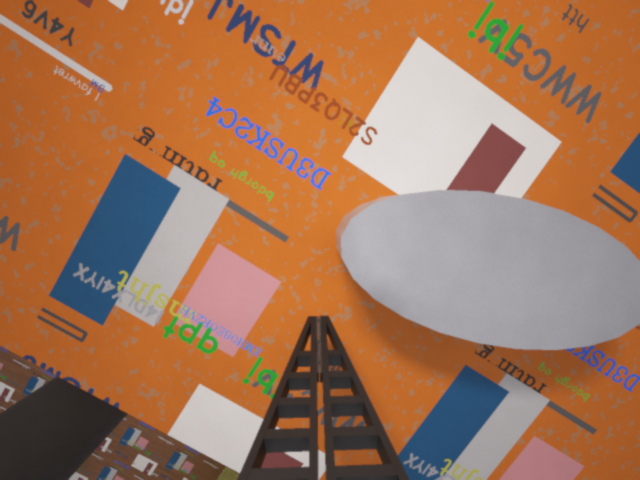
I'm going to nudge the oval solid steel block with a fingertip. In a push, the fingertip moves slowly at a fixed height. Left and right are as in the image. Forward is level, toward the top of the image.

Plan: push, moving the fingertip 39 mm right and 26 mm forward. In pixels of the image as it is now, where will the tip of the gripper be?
(397, 270)

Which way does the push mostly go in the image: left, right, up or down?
right

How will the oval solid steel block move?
It slides, and turns clockwise by about 10° (seen from above).
